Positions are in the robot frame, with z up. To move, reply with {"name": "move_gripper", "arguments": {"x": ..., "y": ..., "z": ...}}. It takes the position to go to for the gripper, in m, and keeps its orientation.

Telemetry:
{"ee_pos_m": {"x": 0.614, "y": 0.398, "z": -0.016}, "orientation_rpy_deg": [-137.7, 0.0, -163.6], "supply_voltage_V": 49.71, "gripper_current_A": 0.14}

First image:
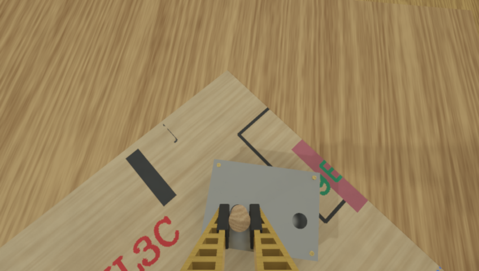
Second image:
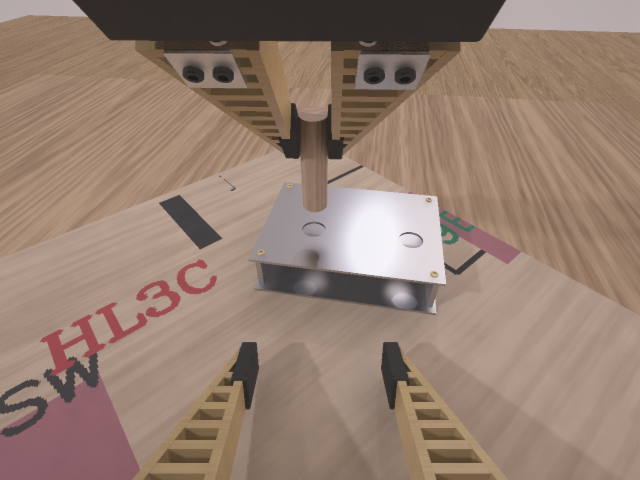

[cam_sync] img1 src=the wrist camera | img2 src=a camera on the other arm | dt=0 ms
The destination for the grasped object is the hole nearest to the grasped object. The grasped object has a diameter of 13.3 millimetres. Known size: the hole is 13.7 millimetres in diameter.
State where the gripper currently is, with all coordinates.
{"x": 0.614, "y": 0.398, "z": -0.016}
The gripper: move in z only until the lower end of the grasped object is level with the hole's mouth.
{"name": "move_gripper", "arguments": {"x": 0.614, "y": 0.398, "z": -0.035}}
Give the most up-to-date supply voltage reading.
49.71 V
